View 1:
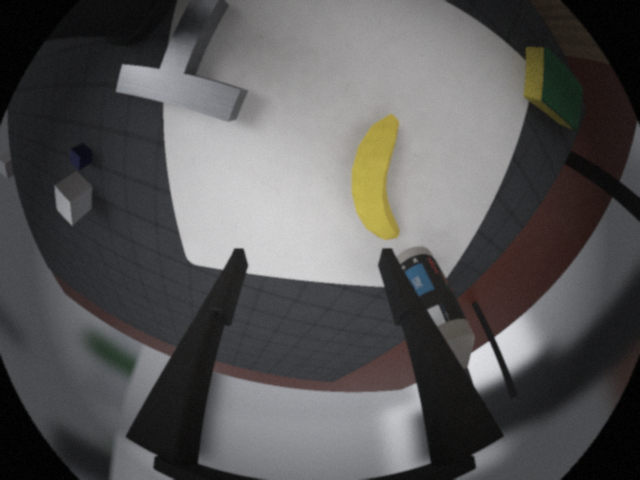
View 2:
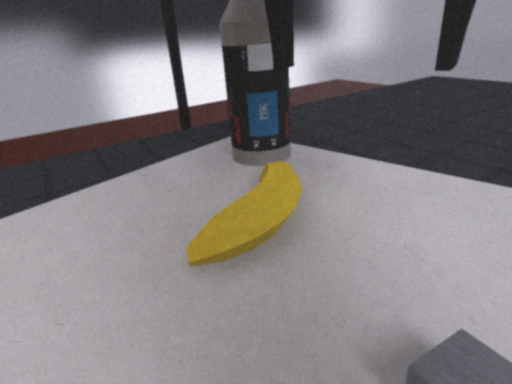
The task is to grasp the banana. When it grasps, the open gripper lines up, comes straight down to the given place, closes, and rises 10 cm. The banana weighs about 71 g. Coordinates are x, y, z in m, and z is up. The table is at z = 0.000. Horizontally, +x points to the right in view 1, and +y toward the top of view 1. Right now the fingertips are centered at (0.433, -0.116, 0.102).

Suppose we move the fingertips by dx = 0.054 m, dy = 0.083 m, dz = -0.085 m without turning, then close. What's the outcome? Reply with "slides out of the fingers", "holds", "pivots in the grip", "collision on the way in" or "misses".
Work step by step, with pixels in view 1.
Open fingertips: (334, 96) and (425, 108)
Their height above the table: 0.017 m
Way in: clear.
Between the pads: nothing. They close 0.014 m to the side of it.
Answer: misses

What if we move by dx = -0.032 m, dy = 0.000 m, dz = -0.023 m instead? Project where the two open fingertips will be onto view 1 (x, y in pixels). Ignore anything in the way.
(212, 234) and (322, 233)

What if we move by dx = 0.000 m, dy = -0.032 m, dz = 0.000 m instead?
(257, 292) and (370, 292)
